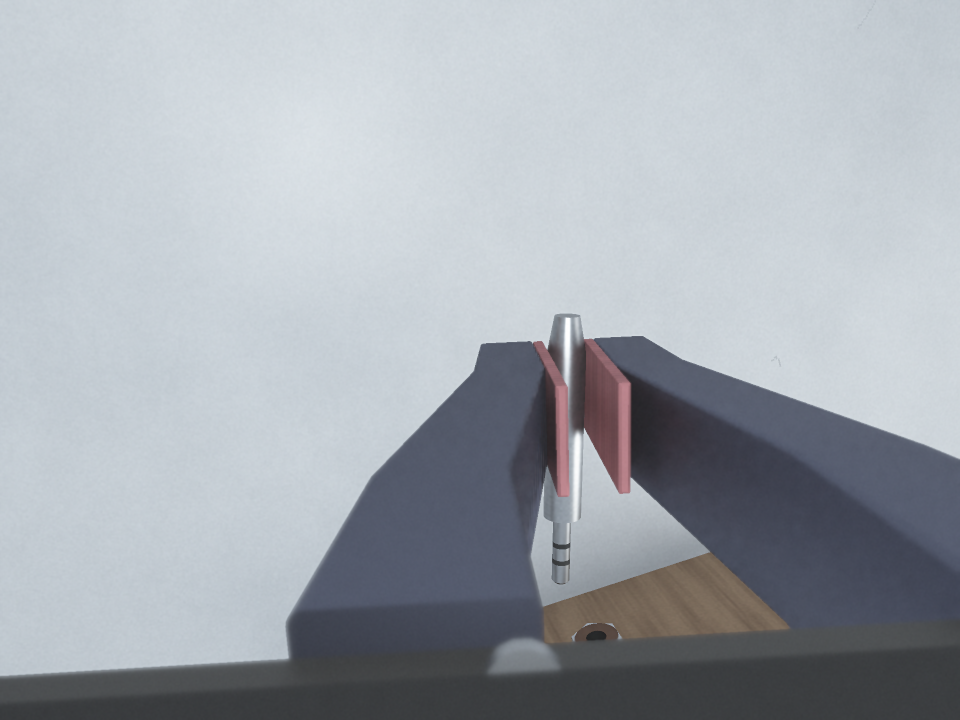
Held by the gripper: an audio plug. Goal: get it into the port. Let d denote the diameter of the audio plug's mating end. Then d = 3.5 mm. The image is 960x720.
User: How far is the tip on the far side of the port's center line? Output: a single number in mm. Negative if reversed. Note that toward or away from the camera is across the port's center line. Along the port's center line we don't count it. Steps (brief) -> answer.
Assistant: Tip at [560, 581], port at [596, 637]
Gap along the axis ≈ 9.7 mm
Pushed straight in, it lands at [569, 622]
Its miss has a component of 19.3 px away from the camera
Scale that way ≈ 3.17 px/mm
Offset = 19.3 / 3.17 = 6.1 mm
So: 6.1
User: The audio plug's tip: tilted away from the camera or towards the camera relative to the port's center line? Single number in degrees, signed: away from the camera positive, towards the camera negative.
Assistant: -5
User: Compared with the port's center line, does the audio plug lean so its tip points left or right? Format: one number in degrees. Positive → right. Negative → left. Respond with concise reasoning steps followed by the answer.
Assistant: Tip at [560, 581]
50 mm back along its center line: [566, 333]
If it were straight, that would be at [511, 344]
The difference has a component of 57.2 px right
At about 5.5 px/mm, that's 57.2 / 5.5 = 10.4 mm
Its back end leans asin(10.4 / 50) = 12° that way, so its tip points left
So: -12
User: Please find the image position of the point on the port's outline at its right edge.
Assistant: [606, 635]
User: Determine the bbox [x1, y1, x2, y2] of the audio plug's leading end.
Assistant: [554, 578, 566, 584]
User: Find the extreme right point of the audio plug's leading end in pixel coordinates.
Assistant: [566, 581]
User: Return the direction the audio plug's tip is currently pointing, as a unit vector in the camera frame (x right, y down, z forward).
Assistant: [0.00, 0.98, 0.22]
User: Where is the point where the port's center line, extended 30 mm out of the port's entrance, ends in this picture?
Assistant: [569, 500]
